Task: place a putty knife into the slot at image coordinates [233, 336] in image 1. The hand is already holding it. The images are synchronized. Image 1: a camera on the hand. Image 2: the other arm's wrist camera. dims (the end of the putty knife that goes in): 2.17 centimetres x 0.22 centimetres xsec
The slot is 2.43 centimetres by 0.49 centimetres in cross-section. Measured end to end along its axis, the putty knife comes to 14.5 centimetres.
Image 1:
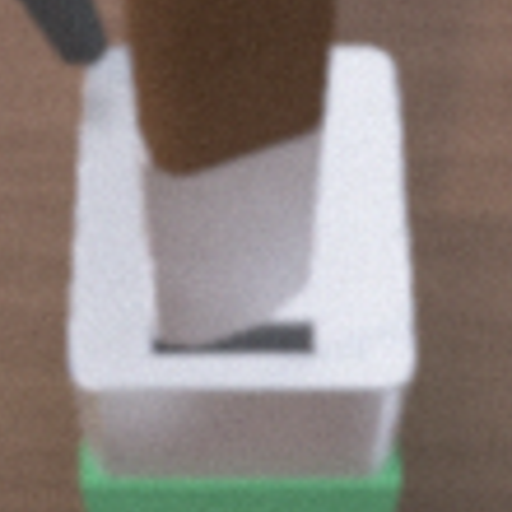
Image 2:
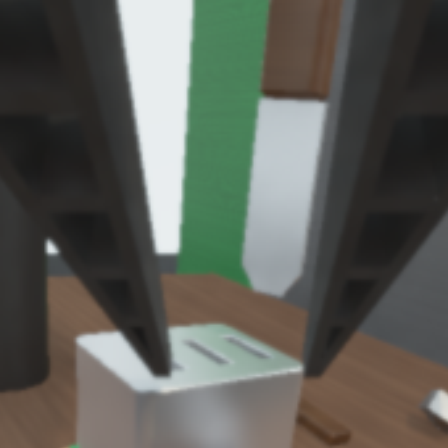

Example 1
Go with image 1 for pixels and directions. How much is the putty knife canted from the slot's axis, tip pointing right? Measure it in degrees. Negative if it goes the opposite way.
0

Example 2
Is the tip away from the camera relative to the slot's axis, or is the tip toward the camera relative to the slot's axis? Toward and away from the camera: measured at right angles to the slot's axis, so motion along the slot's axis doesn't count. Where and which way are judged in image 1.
toward

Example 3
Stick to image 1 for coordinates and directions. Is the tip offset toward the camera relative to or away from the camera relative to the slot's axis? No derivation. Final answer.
toward

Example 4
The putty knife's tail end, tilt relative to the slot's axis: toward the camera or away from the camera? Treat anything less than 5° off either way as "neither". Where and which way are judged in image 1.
neither

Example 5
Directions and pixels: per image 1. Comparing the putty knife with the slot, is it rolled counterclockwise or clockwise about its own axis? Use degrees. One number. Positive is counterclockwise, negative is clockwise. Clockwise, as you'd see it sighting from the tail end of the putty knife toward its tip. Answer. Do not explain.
+22

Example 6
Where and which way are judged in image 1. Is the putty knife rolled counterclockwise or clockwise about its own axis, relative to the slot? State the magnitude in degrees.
22° counterclockwise

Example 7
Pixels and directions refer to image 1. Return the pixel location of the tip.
(231, 330)

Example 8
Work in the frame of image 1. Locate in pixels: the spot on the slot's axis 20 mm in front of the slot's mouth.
(233, 280)

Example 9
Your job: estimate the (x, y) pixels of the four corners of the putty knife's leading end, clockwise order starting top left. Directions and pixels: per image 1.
(195, 340), (264, 313), (267, 320), (198, 347)

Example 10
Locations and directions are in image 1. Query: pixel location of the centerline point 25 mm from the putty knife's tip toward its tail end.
(231, 250)

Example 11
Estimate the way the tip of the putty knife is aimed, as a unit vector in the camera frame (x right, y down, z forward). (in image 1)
[0.00, 0.55, 0.84]

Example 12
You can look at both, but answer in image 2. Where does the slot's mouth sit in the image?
(246, 346)

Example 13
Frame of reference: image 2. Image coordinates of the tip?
(268, 293)

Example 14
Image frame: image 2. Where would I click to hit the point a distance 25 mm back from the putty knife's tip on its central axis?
(278, 214)

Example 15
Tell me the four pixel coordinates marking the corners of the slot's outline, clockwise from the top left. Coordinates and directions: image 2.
(220, 336), (231, 335), (273, 356), (261, 358)

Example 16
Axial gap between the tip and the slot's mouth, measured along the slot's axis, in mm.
18.0 mm

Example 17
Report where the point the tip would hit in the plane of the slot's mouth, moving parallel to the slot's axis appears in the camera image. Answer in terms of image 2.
(261, 344)

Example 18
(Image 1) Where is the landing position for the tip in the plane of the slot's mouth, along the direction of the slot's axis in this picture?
(231, 379)
